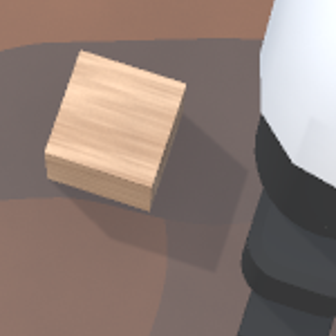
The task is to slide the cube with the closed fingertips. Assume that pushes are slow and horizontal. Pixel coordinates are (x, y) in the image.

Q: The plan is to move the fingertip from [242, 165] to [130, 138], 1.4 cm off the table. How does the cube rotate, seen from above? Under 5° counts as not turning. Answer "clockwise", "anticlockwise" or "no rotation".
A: no rotation
